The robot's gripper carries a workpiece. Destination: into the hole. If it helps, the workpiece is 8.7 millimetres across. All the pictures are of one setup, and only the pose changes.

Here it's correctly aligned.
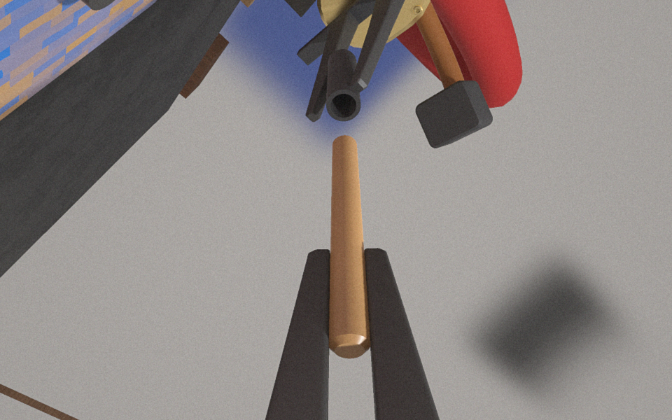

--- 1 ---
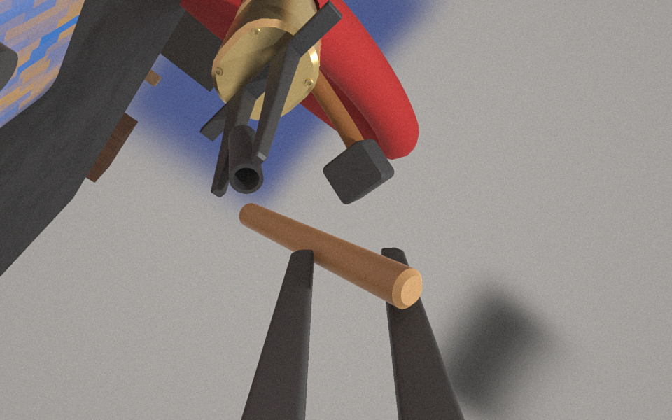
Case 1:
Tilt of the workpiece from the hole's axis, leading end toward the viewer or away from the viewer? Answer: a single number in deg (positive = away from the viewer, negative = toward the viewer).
18

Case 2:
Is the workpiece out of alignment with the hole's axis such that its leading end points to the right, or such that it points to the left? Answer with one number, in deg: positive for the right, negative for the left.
-23

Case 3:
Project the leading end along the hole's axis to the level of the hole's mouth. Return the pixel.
(246, 177)

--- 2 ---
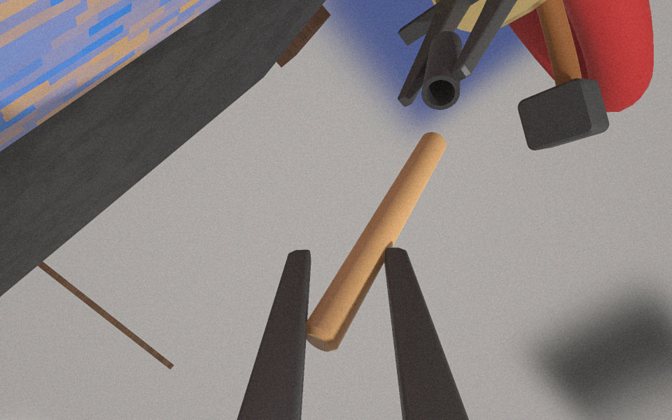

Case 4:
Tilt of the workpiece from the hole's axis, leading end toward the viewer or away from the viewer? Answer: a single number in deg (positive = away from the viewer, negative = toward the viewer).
-2

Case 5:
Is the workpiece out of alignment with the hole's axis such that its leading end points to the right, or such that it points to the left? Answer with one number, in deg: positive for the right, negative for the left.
14

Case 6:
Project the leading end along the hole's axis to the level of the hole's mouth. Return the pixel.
(439, 99)

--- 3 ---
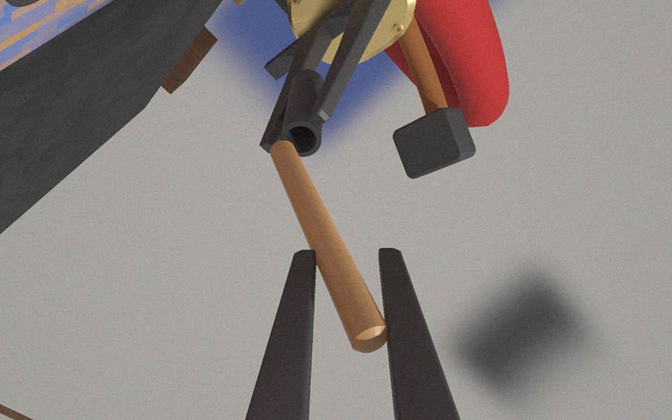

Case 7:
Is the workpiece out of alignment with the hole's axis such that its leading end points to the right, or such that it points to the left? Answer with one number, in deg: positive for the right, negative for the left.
-19

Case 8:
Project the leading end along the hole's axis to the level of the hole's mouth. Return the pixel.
(281, 147)

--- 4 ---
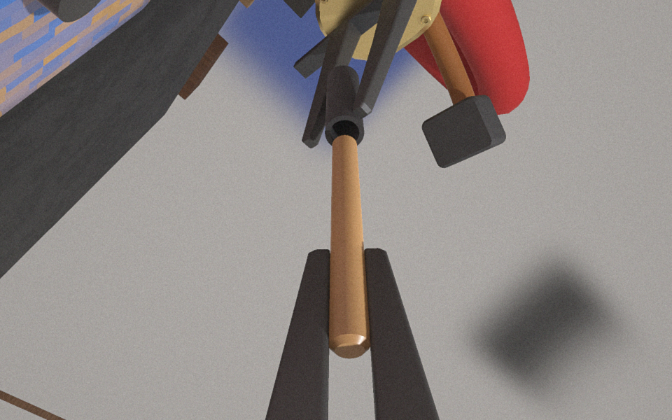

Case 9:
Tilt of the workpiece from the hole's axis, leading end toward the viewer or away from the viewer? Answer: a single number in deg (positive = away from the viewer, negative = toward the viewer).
0

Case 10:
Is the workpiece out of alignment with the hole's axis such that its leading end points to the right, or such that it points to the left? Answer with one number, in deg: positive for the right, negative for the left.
0

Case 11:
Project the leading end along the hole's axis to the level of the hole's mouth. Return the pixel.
(344, 137)

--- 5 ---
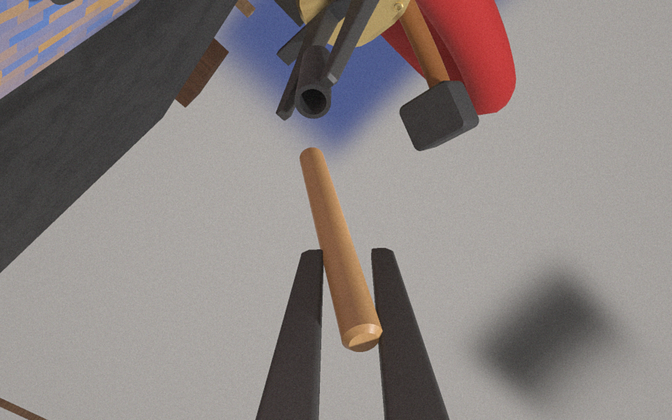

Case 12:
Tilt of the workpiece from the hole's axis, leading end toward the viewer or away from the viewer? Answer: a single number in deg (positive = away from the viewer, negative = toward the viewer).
5

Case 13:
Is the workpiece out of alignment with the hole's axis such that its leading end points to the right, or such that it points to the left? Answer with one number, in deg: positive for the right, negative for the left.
-10

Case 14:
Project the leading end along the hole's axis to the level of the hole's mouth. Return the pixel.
(313, 126)

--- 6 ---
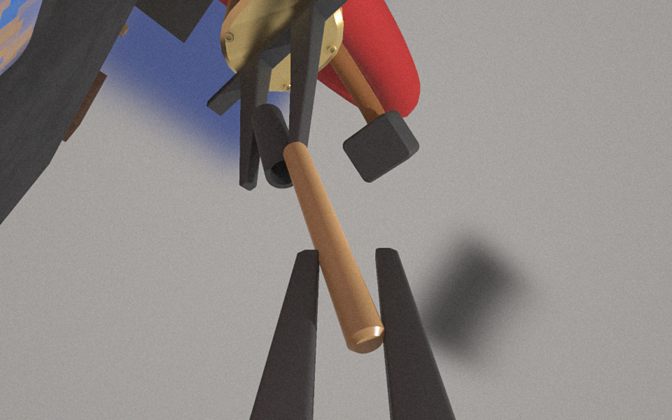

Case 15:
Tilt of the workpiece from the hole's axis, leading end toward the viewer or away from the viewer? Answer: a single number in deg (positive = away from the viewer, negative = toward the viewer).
0

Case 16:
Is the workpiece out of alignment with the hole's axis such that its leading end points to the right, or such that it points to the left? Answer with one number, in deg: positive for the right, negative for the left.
0

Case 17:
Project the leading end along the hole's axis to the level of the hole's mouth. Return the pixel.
(294, 150)

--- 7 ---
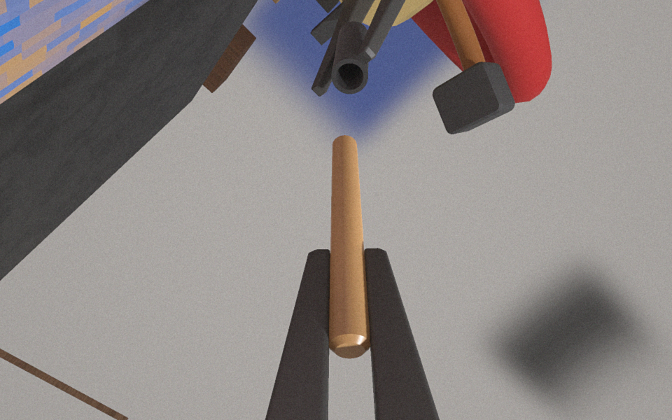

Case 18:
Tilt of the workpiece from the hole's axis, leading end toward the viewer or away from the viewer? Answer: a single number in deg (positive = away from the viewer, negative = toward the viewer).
0

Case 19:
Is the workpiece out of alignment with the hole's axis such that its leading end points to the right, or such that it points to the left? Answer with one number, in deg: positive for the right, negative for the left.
-4

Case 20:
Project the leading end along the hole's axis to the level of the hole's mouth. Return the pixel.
(347, 107)
